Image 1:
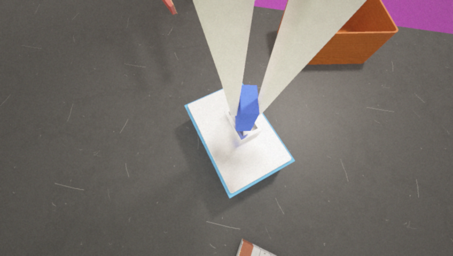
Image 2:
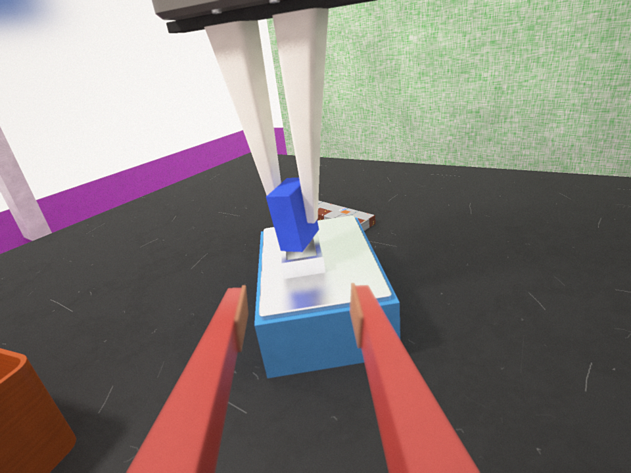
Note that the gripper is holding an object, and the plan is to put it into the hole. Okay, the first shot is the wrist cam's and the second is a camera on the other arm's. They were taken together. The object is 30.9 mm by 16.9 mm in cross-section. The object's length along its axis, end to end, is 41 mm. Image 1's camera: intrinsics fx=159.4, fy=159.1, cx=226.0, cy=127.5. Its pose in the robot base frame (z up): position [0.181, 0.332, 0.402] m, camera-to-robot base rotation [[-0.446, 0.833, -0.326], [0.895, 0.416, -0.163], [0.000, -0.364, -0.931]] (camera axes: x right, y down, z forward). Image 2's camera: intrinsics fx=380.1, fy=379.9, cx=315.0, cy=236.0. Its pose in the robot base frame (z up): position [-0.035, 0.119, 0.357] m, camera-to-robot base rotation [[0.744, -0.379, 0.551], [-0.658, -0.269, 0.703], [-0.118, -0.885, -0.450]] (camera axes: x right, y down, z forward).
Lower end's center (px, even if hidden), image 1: (242, 118)
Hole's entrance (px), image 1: (242, 119)
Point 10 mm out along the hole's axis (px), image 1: (243, 116)
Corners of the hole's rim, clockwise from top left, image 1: (228, 111), (243, 104), (258, 128), (242, 136)
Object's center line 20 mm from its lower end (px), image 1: (245, 110)
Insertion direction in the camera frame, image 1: [0.00, 0.36, 0.93]
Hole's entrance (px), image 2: (300, 245)
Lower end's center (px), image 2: (300, 240)
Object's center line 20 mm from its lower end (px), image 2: (294, 215)
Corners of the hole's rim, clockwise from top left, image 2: (284, 237), (312, 232), (317, 255), (286, 260)
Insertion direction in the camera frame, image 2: [0.12, 0.89, 0.45]
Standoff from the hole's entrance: 4 mm
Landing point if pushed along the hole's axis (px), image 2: (301, 245)
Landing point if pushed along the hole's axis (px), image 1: (242, 120)

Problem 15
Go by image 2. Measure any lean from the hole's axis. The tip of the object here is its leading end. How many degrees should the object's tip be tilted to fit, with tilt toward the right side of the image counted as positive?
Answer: -4°

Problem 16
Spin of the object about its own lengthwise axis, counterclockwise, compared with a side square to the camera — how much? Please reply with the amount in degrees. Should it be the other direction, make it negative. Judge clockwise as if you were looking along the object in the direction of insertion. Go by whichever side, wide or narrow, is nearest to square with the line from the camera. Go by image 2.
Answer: -30

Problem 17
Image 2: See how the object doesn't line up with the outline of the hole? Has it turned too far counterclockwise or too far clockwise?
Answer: clockwise

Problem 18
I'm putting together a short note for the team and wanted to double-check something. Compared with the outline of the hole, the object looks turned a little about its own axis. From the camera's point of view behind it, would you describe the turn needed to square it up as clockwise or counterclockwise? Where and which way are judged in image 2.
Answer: Counterclockwise

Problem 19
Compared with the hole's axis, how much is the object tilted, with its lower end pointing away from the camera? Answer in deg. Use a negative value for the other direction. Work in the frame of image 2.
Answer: 0
